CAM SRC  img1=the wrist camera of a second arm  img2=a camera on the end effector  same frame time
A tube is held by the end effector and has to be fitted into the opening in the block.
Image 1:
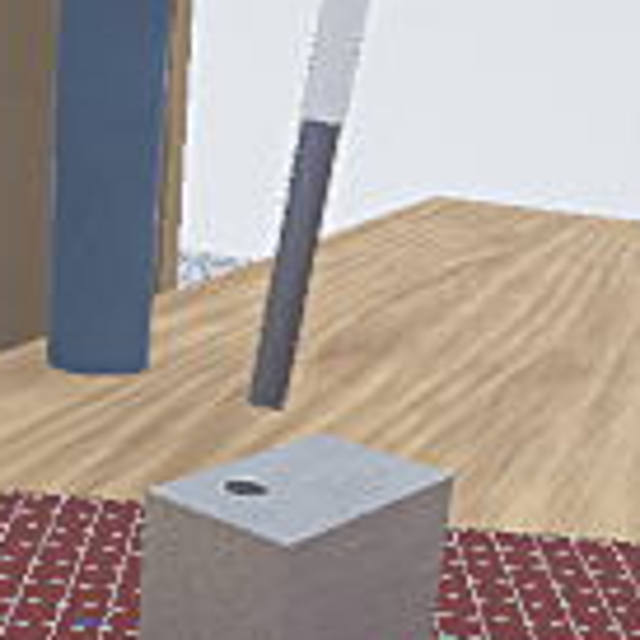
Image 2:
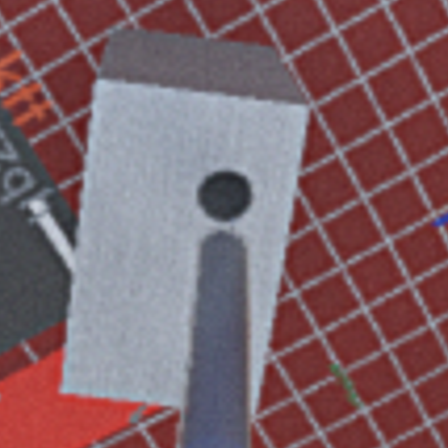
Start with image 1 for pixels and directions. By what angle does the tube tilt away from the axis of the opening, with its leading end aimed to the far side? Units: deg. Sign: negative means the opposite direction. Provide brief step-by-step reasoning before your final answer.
If it were straight, the tube would be seen about 73° from end-on
It's seen about 76° from end-on
Its tail end leans 76 - 73 = 3° to the far side, so its leading end points to the near side
Final answer: -3
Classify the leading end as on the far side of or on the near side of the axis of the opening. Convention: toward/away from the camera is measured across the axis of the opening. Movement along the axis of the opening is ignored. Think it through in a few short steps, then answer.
Image 1: leading end at [266, 404], opening at [246, 486]
Image 2: leading end at [223, 247], opening at [226, 196]
Let g be the gap along the axis, d the offset away from image 1's camera, and s the offset to the right in image 1
s ≈ 2.7 mm
In image 1 it looks 17.3 mm out along the axis: 0.94 g + 0.35 d = 17.3
In image 2 it looks 7.9 mm out along the axis: 0.31 g + 0.9 d + 0.31 s = 7.9
Solving: g = 17.8 mm, d = 1.7 mm
Final answer: Far side
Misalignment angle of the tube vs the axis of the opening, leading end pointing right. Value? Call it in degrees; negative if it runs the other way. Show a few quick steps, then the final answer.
Leading end at [266, 404]
50 mm back along its center line: [314, 158]
If it were straight, that would be at [286, 156]
The difference has a component of 27.9 px right
At about 5.18 px/mm, that's 27.9 / 5.18 = 5.4 mm
Its tail end leans asin(5.4 / 50) = 6° that way, so its leading end points left
Final answer: -6
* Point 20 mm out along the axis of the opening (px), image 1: [253, 395]
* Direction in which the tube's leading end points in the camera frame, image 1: [-0.18, 0.94, 0.31]
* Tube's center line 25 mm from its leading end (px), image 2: [220, 324]
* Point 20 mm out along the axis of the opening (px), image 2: [233, 234]
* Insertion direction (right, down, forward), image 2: [-0.01, -0.26, 0.97]
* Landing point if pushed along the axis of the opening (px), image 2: [217, 212]
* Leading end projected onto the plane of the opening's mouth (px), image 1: [259, 484]
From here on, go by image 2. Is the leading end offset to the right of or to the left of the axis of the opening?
Left
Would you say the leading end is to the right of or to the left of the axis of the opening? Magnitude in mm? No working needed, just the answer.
1.9 mm left
